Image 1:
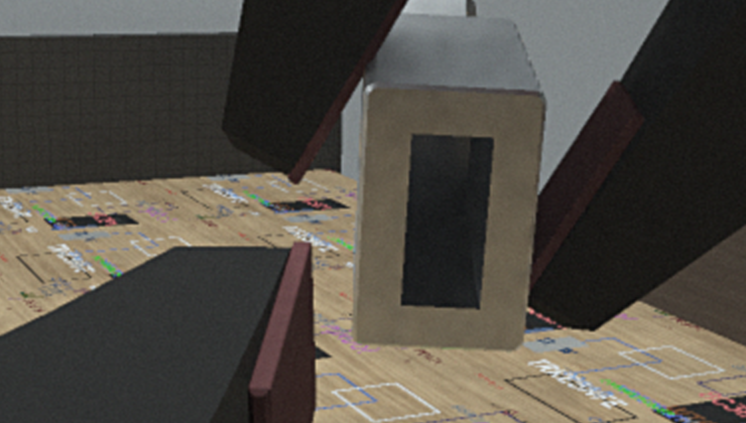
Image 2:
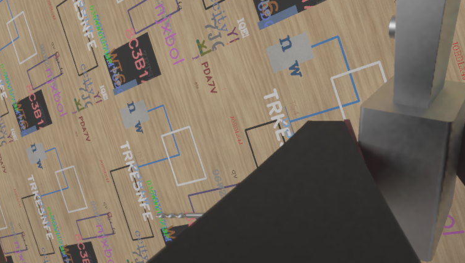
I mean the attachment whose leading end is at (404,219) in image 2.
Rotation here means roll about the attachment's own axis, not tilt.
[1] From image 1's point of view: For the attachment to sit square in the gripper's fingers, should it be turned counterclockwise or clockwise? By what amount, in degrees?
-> clockwise, 27°

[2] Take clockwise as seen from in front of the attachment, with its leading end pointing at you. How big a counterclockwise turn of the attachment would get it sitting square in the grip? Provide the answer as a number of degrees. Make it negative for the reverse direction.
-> -27
